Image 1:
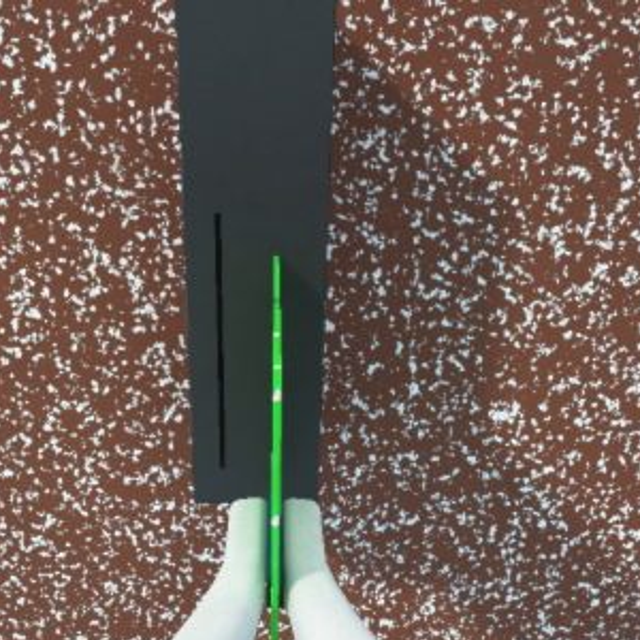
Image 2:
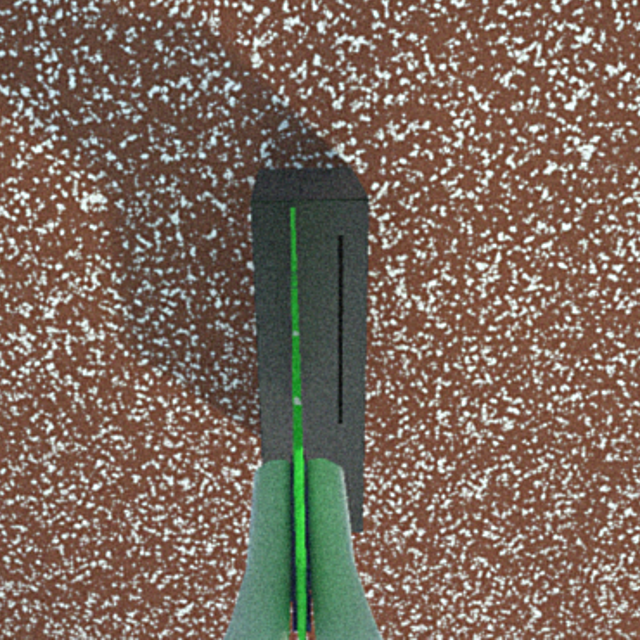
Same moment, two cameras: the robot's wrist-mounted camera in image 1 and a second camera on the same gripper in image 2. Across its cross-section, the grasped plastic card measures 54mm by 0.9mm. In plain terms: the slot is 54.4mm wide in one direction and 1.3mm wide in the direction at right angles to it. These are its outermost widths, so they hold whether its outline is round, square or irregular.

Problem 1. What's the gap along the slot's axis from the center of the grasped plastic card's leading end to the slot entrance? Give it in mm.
0.2 mm
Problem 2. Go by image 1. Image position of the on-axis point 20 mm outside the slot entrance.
(213,377)
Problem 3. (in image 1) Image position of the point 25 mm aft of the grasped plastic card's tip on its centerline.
(275,425)
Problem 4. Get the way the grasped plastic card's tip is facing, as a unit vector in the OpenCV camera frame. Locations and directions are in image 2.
[-0.01, -0.29, 0.96]
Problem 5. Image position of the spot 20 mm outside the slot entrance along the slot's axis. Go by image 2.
(348,377)
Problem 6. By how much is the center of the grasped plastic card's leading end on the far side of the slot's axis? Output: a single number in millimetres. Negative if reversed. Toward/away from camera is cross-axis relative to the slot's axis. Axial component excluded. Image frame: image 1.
6.2
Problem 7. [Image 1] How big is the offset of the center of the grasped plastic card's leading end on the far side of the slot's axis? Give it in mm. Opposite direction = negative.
6.2
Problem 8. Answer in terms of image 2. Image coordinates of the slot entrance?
(340,334)
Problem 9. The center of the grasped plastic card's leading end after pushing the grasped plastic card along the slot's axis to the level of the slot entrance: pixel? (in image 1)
(275,385)
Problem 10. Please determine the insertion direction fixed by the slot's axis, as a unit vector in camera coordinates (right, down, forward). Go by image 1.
[-0.02, -0.44, 0.90]
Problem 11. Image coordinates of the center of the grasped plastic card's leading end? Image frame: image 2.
(294,309)
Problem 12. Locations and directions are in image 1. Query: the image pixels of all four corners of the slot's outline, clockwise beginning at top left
(214,219), (220,219), (225,463), (219,463)
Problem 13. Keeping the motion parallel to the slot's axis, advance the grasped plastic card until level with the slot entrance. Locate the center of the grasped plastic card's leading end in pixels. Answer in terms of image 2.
(294,309)
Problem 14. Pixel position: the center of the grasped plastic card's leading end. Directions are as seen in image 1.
(275,385)
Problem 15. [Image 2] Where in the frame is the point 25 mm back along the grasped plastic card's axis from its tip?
(296,360)
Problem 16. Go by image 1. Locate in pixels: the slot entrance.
(220,349)
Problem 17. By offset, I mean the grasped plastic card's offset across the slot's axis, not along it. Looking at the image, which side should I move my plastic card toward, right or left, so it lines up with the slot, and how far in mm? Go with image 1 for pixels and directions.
Left, 12.4 mm
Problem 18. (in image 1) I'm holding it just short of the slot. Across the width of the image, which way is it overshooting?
To the right.
